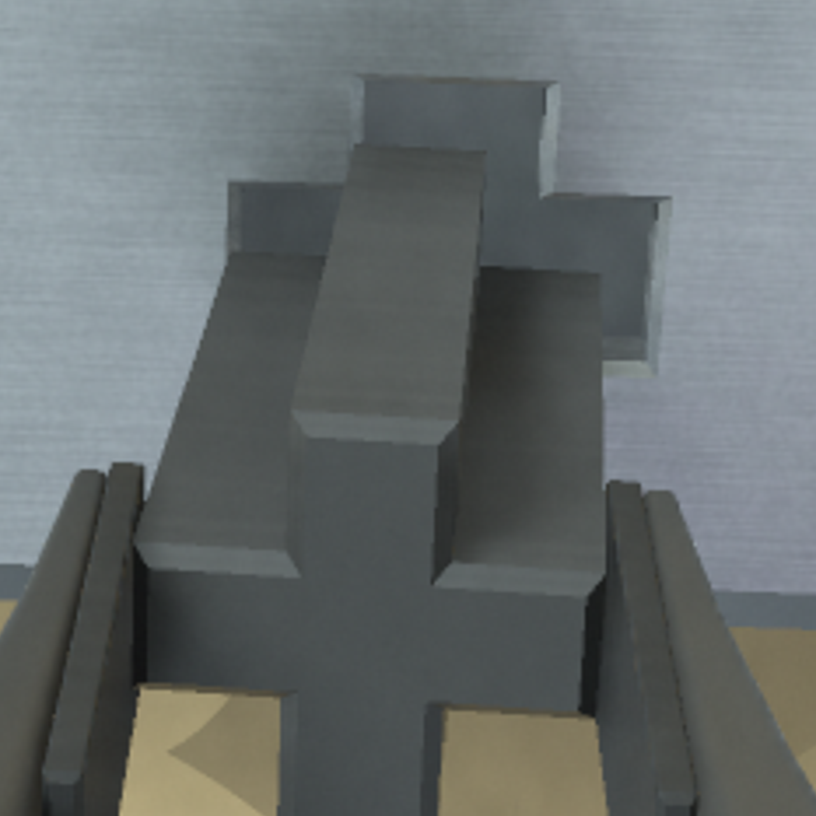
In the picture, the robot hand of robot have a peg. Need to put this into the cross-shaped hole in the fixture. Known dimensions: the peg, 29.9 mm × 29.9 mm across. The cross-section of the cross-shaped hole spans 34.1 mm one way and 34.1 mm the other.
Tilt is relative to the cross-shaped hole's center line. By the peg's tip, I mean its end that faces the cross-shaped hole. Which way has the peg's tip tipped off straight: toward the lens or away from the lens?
Away from the lens, by 5°.
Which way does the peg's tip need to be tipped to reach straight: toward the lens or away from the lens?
Toward the lens, by 5°.
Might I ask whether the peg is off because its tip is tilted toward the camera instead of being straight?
No
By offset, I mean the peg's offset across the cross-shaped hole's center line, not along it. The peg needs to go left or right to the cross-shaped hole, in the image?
Right
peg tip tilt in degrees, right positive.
3
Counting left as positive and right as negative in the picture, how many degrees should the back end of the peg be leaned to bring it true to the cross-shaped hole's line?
-3°
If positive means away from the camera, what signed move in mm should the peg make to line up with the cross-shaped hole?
-1.9 mm
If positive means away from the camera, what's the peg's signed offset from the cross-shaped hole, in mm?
+1.9 mm
